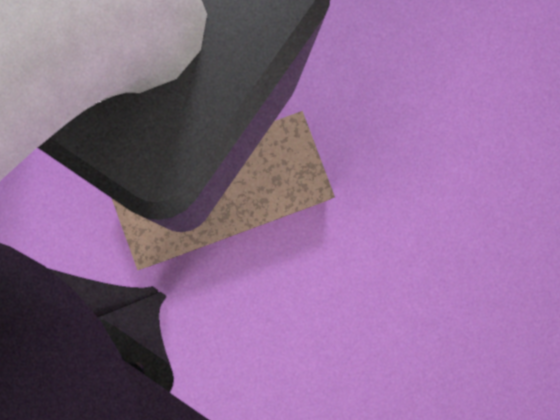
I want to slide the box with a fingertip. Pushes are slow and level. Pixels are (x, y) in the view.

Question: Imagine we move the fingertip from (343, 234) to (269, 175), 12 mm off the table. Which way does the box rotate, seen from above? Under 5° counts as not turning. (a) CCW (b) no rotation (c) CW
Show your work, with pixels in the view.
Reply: In the view, it goes mostly left.
The center of mass is at (222, 192).
The push's line passes above the center of mass.
Pushing left, above the center of mass, turns it counterclockwise.
Answer: a
